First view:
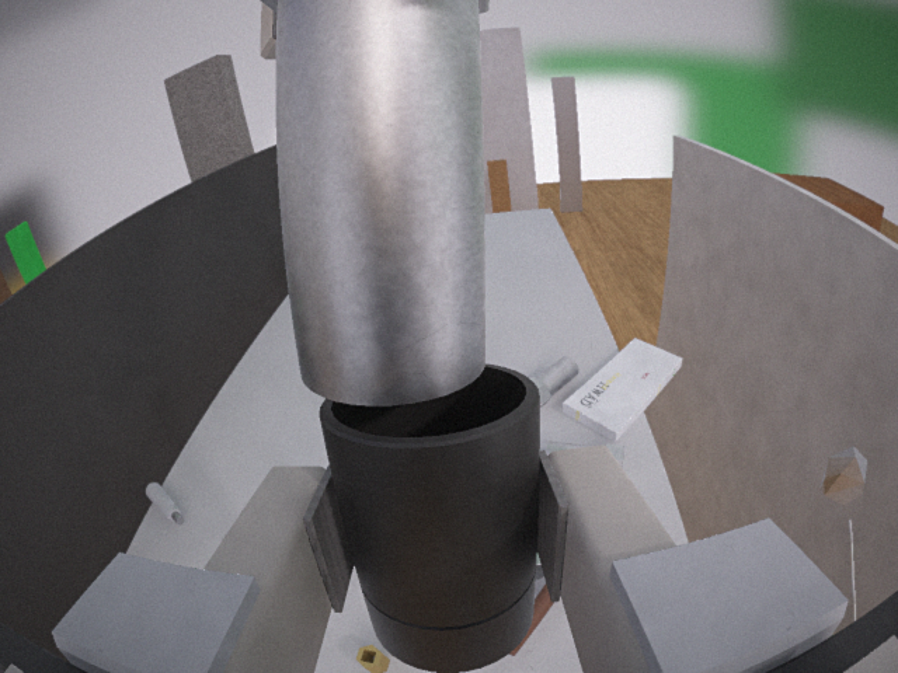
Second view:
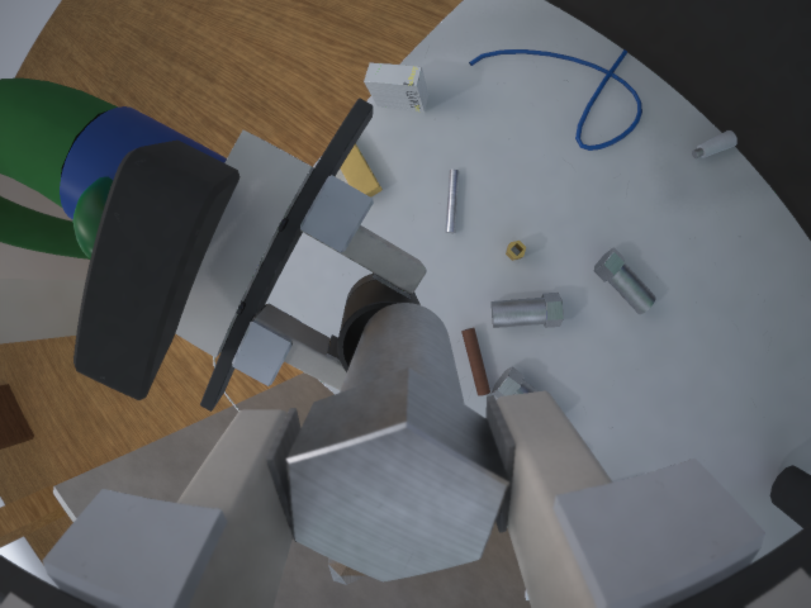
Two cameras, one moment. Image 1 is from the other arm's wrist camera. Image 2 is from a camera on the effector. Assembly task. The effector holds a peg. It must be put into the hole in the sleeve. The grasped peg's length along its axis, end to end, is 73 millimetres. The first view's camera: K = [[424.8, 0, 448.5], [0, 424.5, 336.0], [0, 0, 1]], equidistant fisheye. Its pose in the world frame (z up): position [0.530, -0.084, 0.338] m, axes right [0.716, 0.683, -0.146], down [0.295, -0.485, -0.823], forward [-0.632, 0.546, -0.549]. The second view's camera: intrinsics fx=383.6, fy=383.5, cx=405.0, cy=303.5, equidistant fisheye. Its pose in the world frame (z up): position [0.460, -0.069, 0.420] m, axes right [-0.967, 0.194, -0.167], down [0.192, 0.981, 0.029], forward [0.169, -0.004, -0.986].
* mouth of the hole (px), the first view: (428,393)
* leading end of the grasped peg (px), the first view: (392,361)
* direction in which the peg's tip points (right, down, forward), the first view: [0.03, 0.94, 0.33]
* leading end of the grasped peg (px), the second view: (405,345)
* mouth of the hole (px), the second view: (386,348)
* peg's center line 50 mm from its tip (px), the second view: (398,436)
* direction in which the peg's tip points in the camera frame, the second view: [0.03, -0.26, 0.96]
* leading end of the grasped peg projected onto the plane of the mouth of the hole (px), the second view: (404,340)
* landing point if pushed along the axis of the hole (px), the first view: (395,387)
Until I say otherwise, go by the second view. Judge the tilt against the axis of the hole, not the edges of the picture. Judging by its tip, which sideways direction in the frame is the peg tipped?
Right
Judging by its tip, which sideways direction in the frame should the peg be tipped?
Left
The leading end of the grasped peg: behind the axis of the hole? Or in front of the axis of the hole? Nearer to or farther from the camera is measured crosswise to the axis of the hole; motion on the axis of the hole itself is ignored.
in front
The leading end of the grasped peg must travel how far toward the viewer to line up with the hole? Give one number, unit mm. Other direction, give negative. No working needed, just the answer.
-1.7
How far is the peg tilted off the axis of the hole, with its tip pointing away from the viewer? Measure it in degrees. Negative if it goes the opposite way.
1.8
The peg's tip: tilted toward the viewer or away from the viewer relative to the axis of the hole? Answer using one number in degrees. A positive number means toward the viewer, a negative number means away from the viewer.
-1.8
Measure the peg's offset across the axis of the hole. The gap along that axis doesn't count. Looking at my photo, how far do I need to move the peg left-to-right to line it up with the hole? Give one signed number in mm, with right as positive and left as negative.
-6.2 mm
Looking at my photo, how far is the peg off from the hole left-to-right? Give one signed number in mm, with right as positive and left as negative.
+6.2 mm
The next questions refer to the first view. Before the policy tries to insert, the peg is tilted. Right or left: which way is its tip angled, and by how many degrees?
Left, 2.1 degrees
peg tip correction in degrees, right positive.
2.1
